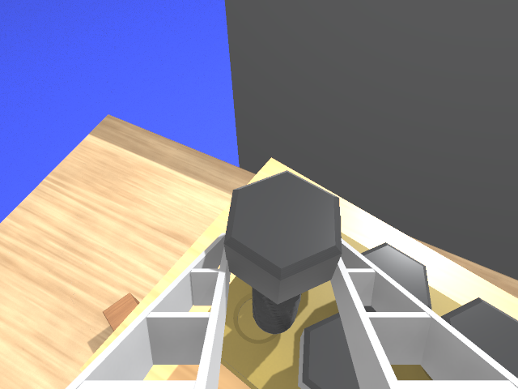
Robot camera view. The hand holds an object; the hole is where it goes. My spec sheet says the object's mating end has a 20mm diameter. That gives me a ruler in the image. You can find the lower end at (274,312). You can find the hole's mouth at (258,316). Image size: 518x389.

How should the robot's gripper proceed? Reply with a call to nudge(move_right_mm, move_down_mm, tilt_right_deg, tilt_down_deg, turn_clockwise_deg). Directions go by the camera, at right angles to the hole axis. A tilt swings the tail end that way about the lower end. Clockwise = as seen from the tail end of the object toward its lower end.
nudge(-7.3, -0.6, 0, 4, 0)
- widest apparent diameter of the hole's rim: 43 px
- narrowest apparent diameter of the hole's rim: 42 px
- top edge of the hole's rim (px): (258,295)
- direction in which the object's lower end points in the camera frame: [0.00, 0.59, 0.81]
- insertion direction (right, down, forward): [0.01, 0.53, 0.85]
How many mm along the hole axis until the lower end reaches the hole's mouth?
Unclear from nearly end-on: roughly 0 to 14 mm. A side view would help.
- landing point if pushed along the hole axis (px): (273,318)
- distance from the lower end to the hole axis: 7.3 mm
